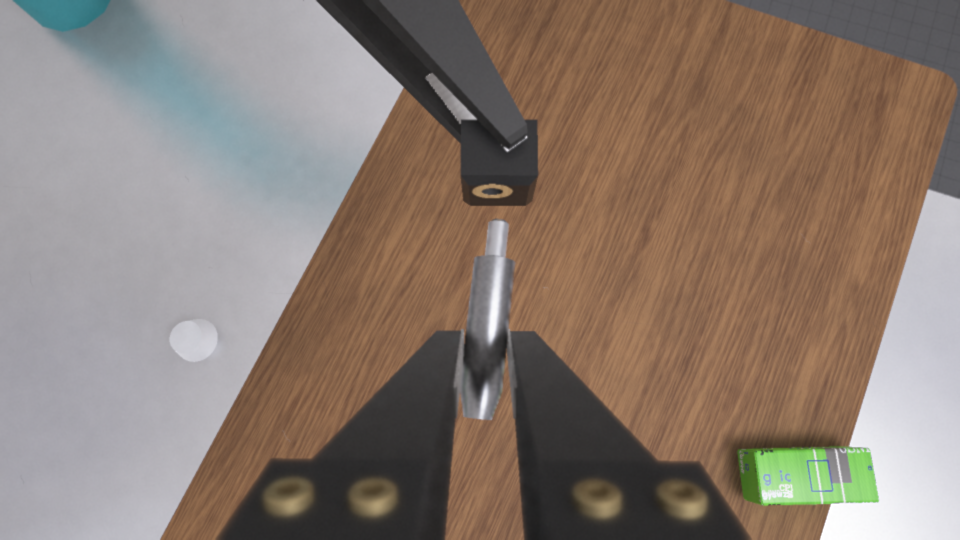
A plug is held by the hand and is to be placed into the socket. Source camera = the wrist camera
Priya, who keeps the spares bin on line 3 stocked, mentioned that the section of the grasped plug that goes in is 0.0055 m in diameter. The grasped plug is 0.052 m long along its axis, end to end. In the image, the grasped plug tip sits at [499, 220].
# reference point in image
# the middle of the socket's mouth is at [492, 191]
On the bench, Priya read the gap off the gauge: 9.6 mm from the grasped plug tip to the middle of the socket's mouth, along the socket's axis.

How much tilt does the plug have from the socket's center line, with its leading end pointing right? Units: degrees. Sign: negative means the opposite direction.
6.0
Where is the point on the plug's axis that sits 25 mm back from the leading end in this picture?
[489, 313]
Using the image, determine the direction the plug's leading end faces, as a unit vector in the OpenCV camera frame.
[0.11, -0.97, 0.21]
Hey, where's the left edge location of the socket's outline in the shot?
[481, 191]
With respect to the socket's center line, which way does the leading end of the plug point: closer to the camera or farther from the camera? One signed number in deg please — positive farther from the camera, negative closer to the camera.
0.2
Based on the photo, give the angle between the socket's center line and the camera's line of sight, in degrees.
70.6
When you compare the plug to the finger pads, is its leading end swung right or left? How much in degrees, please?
5.9 deg right
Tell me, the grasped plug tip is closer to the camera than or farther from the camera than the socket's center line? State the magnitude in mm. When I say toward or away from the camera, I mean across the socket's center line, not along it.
4 mm closer
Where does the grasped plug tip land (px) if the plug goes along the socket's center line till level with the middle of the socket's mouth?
[499, 186]
